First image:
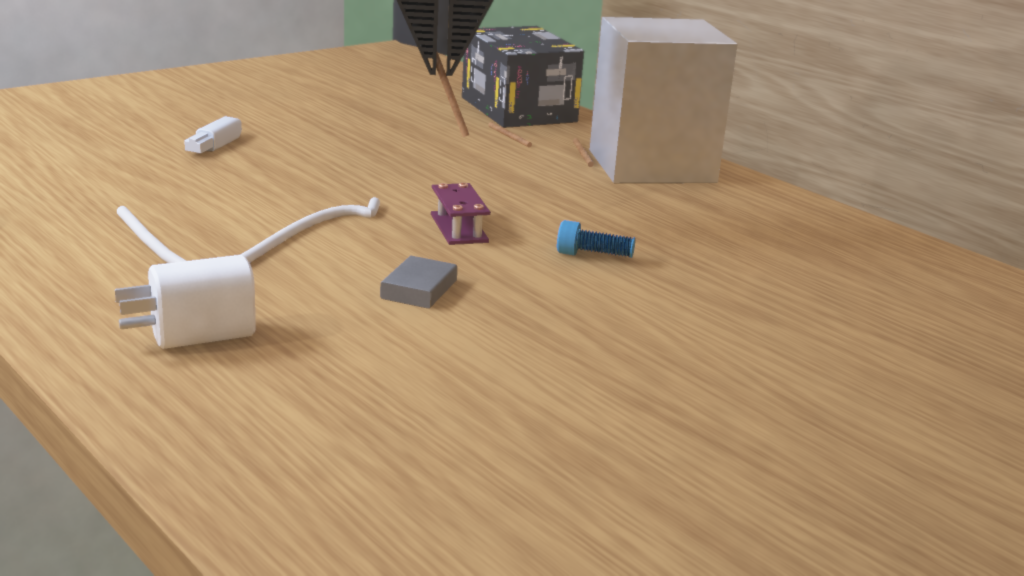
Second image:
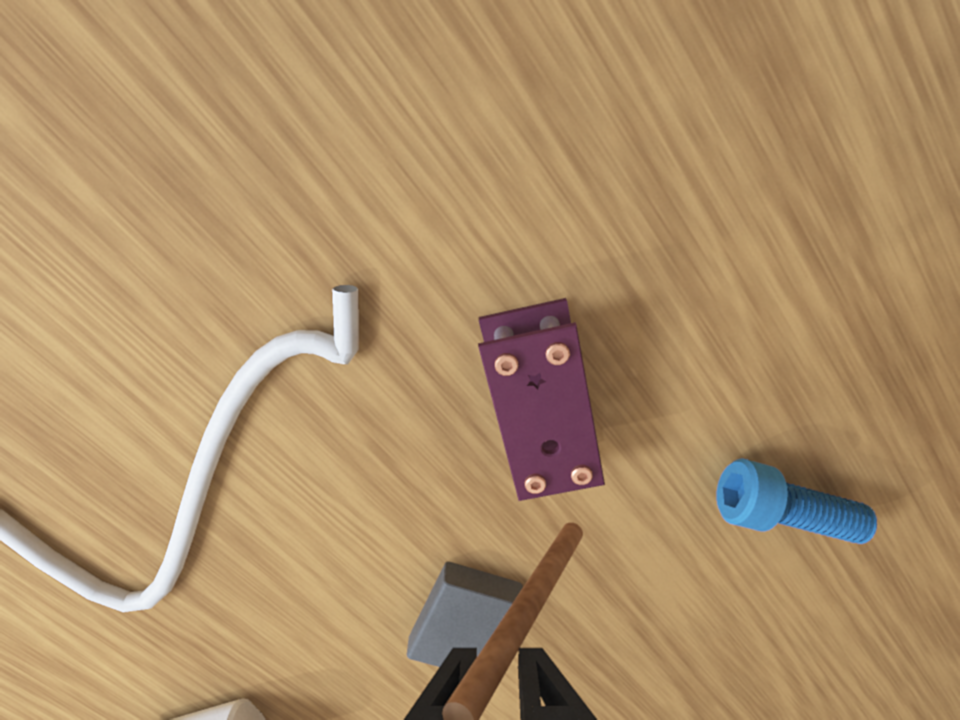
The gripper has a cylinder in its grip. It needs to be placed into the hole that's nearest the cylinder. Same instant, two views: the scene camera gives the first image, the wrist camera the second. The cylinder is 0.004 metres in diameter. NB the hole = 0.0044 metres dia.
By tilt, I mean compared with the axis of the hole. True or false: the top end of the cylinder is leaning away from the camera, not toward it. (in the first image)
True
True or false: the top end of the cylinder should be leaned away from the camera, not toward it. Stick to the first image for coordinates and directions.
False
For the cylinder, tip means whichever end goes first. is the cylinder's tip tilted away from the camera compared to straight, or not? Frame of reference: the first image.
no
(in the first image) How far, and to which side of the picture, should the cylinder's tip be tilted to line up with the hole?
24.1° to the left
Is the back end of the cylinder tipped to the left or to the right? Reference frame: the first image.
left
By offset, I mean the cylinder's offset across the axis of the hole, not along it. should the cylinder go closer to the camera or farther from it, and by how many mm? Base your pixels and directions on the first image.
closer to the camera, 6.1 mm
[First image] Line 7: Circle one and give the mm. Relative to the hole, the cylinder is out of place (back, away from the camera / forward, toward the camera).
Back, away from the camera, 6.1 mm
